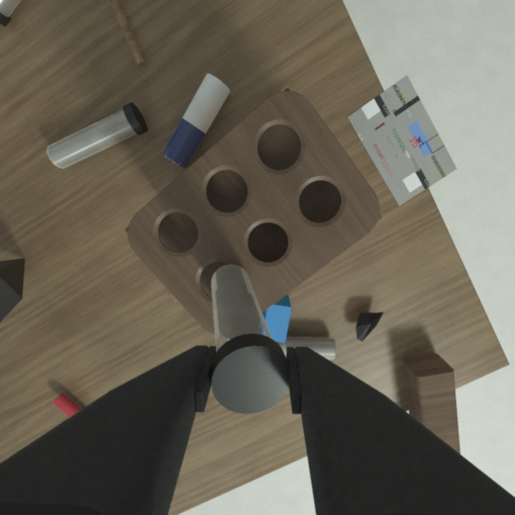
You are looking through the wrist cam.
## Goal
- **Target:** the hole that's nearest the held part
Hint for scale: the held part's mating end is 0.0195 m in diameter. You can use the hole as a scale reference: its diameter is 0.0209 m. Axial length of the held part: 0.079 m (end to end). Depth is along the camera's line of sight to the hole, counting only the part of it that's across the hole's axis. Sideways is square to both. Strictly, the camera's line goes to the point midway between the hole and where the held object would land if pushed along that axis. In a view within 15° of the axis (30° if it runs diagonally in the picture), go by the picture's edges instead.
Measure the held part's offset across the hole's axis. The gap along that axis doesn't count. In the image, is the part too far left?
No

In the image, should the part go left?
Yes

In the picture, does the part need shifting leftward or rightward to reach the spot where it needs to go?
It needs shifting leftward.

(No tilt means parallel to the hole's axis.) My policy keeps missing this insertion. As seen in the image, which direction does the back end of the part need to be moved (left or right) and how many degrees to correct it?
Left, 12 degrees

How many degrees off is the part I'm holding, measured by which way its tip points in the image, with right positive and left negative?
-12°

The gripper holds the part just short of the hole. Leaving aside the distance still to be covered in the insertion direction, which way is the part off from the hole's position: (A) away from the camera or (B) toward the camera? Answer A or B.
B

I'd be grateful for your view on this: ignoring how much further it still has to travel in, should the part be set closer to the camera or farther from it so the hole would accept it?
farther
